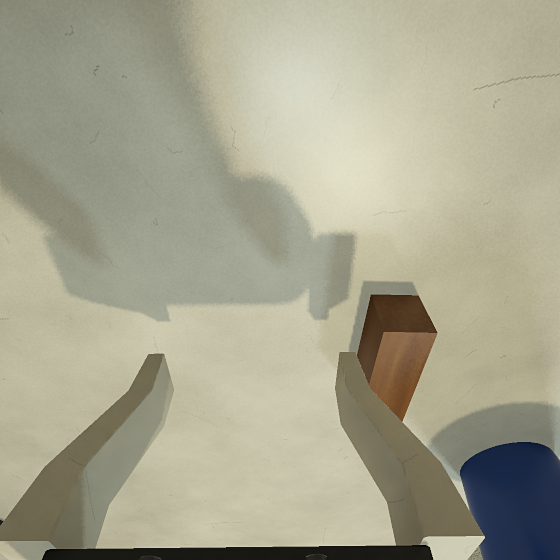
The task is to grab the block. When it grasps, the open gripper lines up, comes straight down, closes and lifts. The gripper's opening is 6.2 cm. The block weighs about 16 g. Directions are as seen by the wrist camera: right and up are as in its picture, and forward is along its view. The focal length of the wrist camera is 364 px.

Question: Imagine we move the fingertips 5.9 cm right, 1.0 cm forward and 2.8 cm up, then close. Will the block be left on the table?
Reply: No

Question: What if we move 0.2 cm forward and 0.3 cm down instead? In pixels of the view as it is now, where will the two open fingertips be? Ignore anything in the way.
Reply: (171, 380) and (336, 378)

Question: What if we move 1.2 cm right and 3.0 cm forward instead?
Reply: (215, 356) and (352, 354)
